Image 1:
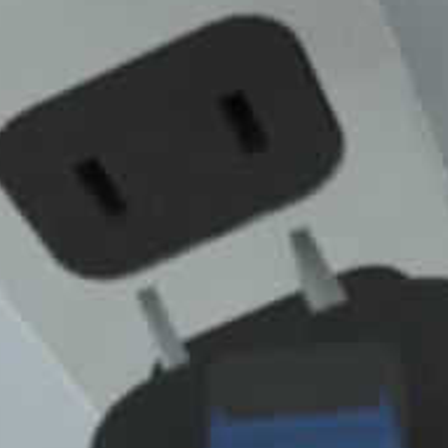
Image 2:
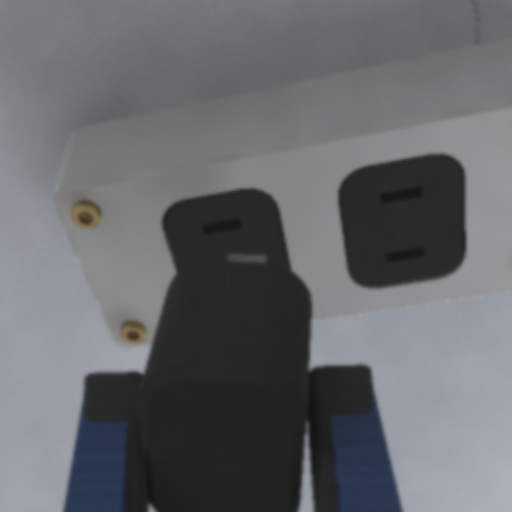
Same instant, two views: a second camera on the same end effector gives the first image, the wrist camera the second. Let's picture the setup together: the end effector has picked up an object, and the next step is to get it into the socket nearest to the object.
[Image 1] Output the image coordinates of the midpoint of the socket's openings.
(172, 156)
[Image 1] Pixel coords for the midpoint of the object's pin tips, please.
(227, 284)
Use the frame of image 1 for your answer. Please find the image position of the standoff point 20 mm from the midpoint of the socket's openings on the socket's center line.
(224, 341)
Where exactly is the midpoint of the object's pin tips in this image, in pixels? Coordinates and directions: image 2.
(247, 290)
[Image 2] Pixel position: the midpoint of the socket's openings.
(229, 255)
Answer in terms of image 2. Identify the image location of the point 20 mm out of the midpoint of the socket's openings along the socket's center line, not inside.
(226, 329)
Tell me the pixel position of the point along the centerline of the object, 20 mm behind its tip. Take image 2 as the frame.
(236, 359)
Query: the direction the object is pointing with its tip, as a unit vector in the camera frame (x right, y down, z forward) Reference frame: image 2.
[0.12, -0.67, 0.73]
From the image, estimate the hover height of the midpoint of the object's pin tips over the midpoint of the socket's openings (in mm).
11.6
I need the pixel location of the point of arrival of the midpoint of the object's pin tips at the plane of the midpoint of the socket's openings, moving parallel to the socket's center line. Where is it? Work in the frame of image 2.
(248, 248)
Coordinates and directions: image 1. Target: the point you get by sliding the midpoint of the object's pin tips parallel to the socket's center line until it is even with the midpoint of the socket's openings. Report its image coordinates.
(198, 181)
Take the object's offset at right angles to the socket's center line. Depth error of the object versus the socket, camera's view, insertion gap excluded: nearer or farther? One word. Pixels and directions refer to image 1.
farther
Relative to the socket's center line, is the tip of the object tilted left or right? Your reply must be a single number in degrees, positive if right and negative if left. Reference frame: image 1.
-7
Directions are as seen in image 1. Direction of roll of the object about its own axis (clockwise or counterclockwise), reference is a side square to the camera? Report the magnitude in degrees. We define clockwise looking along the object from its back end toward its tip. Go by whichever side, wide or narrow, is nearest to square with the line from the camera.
8° clockwise
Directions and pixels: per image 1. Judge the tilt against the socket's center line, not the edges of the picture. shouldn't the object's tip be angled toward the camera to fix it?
yes
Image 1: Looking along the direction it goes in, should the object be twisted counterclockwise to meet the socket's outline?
Yes.
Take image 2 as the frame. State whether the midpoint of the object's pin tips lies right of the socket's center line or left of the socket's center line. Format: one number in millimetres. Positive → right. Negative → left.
3.3
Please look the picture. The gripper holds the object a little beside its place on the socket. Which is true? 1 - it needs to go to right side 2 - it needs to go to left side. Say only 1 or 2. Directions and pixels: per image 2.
2
